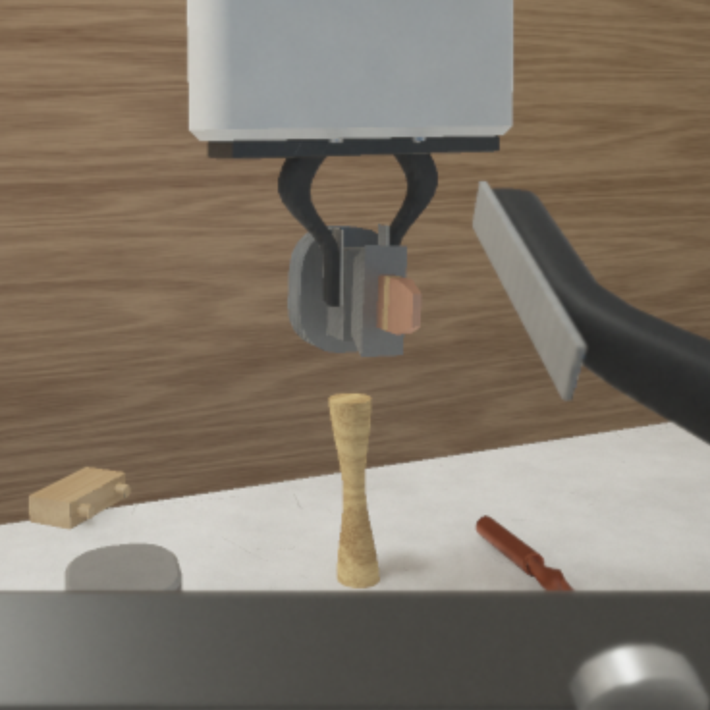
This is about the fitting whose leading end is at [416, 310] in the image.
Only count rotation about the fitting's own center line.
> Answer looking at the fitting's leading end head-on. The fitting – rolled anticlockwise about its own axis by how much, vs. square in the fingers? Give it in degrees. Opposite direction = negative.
-4

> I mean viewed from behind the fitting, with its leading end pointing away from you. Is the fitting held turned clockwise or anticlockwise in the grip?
anticlockwise
